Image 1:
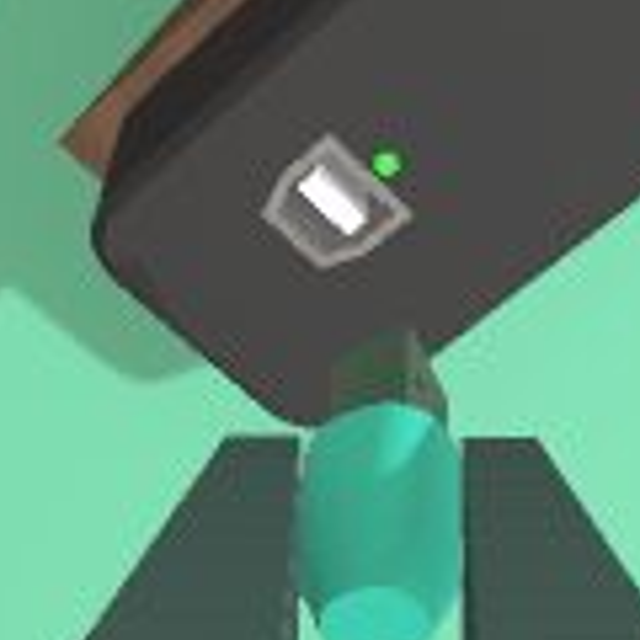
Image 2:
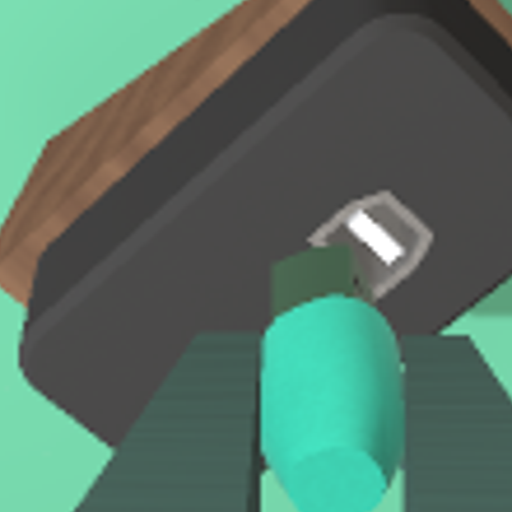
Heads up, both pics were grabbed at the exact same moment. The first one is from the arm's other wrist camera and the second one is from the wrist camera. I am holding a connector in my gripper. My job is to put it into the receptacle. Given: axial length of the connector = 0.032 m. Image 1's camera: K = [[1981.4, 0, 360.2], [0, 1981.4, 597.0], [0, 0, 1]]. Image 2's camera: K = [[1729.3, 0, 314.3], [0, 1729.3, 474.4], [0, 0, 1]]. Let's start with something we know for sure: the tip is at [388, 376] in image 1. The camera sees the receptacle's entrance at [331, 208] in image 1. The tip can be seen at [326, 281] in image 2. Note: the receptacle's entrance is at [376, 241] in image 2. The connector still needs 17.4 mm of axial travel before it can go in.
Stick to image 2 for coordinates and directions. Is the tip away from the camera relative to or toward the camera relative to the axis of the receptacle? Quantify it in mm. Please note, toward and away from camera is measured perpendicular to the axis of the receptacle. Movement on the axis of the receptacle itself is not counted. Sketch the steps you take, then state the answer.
Image 2: tip at [326, 281], receptacle at [376, 241]
Image 1: tip at [388, 376], receptacle at [331, 208]
Let g be the gap along the axis, d the offset away from image 2's camera, and s the offset to the right in image 2
s ≈ -5.1 mm
In image 2 it looks 3.2 mm out along the axis: 0.5 g + 0.87 d + 0.02 s = 3.2
In image 1 it looks 12.9 mm out along the axis: 0.49 g - 0.86 d + 0.15 s = 12.9
Solving: g = 17.2 mm, d = -6.1 mm
So: 6.1 mm toward
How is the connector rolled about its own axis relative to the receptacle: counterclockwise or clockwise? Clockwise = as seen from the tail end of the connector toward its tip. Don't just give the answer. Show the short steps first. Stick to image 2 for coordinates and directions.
Across its tip, its midline runs from [291, 295] to [362, 266]
Matched to the receptacle, that would run from [298, 304] to [355, 257]
So it's rolled about 19° clockwise
So: clockwise
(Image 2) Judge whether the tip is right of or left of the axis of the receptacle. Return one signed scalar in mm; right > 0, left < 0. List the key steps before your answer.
Tip at [326, 281], receptacle at [376, 241]
Gap along the axis ≈ 17.4 mm
Pushed straight in, it lands at [322, 193]
Its miss has a component of 49.8 px left
Scale that way ≈ 9.69 px/mm
Offset = 49.8 / 9.69 = 5.1 mm
So: -5.1
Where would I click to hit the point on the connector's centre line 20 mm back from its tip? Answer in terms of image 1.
[380, 526]
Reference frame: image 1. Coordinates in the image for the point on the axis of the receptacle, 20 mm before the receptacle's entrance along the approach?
[318, 333]
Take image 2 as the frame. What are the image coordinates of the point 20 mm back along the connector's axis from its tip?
[332, 402]
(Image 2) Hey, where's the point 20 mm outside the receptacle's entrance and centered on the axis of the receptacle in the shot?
[385, 346]
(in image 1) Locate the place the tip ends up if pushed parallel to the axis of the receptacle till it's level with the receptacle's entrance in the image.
[394, 267]
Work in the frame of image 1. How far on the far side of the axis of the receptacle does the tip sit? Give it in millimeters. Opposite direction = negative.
5.3
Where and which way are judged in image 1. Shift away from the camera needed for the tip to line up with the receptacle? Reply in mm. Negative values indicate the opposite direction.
-5.3
